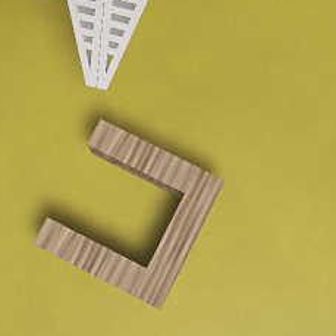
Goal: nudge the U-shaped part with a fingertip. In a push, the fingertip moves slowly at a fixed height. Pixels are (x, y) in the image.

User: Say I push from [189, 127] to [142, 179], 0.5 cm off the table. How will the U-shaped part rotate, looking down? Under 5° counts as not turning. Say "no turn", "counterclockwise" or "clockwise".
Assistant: counterclockwise
